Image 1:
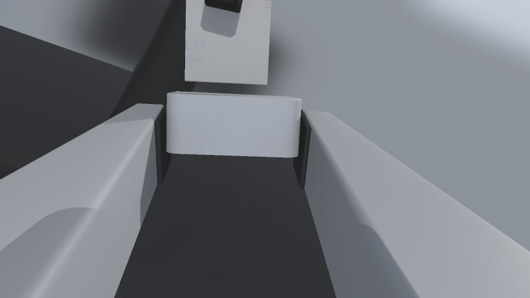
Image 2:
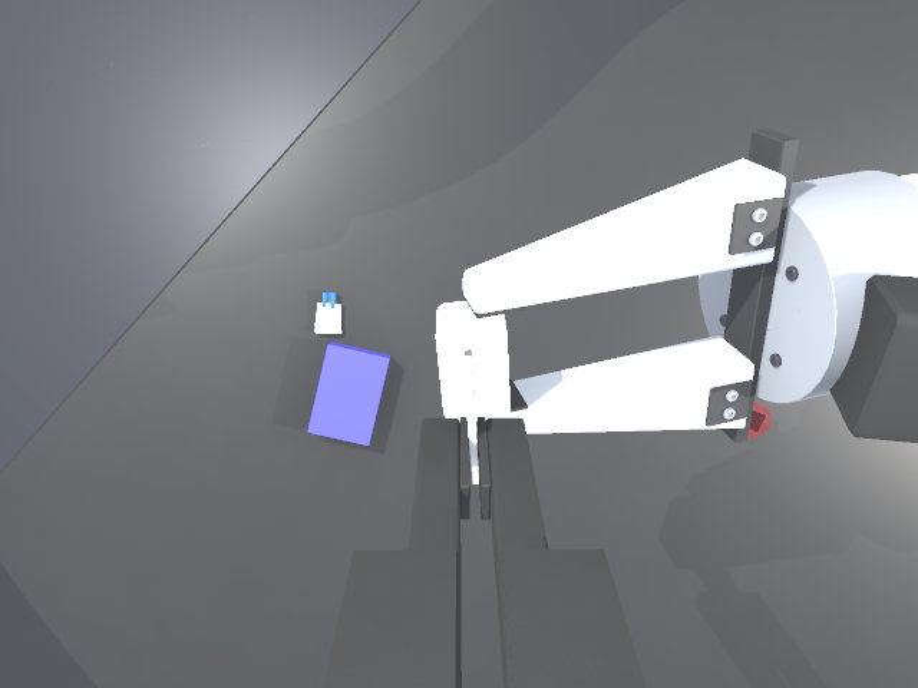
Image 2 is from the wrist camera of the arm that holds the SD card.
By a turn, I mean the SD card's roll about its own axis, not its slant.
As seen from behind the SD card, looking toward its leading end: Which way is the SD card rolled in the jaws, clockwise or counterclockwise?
Counterclockwise
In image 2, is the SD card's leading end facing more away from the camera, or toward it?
Away
